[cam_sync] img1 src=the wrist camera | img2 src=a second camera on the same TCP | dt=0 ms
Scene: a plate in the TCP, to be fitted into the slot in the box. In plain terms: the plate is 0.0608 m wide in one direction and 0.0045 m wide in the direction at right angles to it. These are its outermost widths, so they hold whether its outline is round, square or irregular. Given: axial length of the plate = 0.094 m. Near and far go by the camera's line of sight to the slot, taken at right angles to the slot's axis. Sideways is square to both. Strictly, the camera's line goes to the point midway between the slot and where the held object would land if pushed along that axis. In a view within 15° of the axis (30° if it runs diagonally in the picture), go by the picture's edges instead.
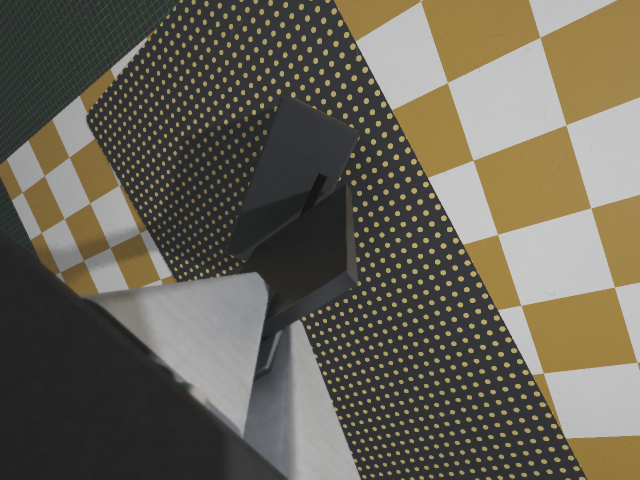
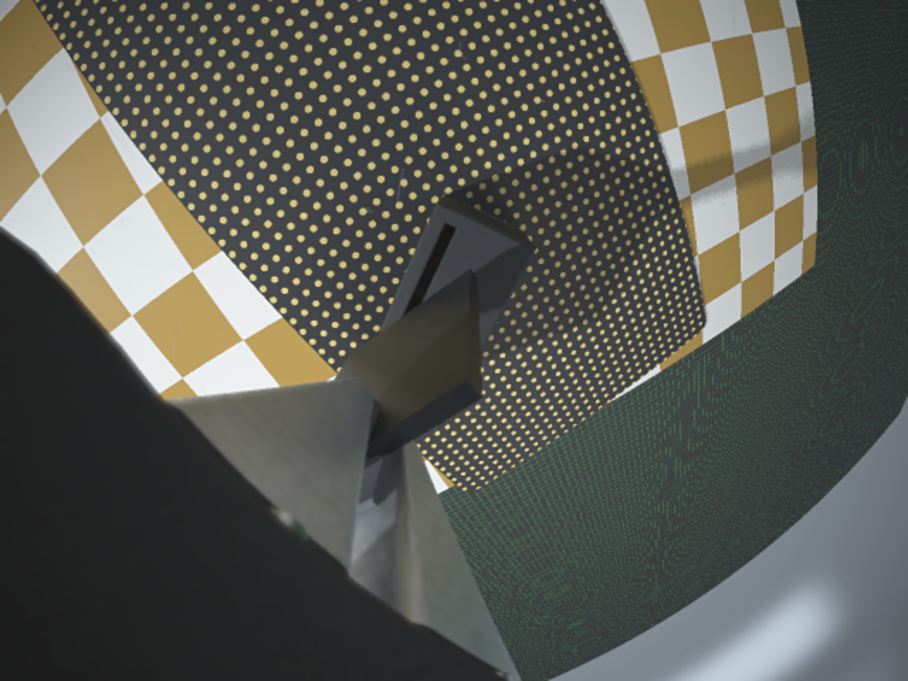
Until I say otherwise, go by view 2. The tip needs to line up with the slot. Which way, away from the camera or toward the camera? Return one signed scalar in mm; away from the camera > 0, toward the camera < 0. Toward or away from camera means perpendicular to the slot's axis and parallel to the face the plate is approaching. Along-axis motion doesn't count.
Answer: -7.1

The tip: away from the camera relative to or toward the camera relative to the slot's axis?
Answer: Away

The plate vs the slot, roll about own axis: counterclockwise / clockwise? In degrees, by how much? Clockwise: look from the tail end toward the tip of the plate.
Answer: 29 deg clockwise

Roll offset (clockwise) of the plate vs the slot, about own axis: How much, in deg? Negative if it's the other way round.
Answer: 29
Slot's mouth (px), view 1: [300, 224]
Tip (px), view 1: [301, 220]
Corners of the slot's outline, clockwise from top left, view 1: [318, 173], [326, 177], [284, 268], [277, 265]
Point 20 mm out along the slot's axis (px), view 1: [295, 236]
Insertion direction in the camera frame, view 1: [0.05, -0.38, 0.92]
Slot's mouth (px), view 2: [420, 292]
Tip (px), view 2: [410, 317]
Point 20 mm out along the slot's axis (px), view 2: [413, 307]
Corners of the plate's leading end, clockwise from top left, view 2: [349, 354], [470, 268], [477, 277], [356, 363]
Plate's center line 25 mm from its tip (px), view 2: [400, 340]
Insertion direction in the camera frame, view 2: [0.04, -0.37, 0.93]
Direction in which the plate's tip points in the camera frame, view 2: [0.04, -0.36, 0.93]
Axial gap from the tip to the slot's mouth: 12.9 mm
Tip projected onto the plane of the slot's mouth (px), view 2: [414, 307]
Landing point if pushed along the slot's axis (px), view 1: [304, 213]
